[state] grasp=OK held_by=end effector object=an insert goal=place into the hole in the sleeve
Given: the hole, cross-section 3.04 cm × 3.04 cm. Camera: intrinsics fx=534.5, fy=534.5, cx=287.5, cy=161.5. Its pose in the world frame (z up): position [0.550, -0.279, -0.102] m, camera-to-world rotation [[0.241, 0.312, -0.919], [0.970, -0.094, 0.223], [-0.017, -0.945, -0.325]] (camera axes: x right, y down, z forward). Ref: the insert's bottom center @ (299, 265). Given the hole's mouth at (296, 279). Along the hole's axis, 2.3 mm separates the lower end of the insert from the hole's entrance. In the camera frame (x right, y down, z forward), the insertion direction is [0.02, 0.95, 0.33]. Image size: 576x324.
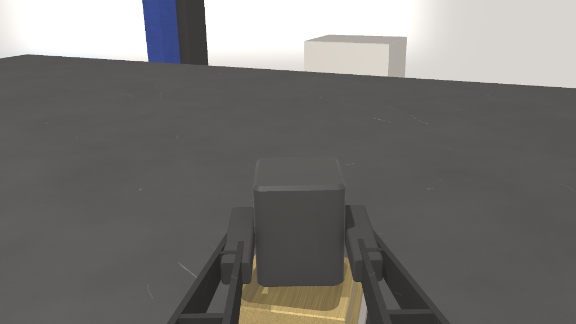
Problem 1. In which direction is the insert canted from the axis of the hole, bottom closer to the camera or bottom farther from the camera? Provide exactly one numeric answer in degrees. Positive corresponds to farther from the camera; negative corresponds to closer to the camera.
0.7
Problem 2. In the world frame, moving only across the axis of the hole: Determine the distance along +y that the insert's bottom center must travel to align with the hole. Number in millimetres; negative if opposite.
-2.3
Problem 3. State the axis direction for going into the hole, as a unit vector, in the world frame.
[0.00, 0.00, -1.00]
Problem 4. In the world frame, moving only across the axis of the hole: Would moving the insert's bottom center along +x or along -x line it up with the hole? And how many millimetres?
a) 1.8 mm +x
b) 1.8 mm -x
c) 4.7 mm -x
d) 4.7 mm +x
d
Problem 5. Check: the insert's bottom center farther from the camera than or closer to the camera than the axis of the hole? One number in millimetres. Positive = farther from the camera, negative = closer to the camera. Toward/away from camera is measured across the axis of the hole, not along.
5.1
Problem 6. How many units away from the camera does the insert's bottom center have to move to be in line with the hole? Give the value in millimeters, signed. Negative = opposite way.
-5.1
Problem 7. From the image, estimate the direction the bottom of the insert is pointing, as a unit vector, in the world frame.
[-0.01, 0.00, -1.00]
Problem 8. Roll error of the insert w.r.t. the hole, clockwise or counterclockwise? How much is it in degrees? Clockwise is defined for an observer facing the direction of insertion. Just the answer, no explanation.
counterclockwise, 13.2 degrees
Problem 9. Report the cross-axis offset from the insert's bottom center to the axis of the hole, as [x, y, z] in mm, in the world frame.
[4.7, -2.3, 0.0]
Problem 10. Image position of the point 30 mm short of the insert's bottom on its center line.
(298, 180)
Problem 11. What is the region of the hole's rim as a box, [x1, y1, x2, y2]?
[236, 253, 349, 312]
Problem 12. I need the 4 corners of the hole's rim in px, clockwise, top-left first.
(263, 253), (349, 261), (336, 312), (236, 300)
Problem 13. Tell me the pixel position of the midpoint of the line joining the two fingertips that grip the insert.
(298, 215)
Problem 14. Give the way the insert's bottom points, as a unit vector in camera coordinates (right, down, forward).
[0.02, 0.94, 0.34]
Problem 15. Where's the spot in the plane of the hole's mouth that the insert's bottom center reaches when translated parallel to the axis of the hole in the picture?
(299, 271)
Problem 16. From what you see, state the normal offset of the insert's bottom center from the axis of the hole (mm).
5.2 mm
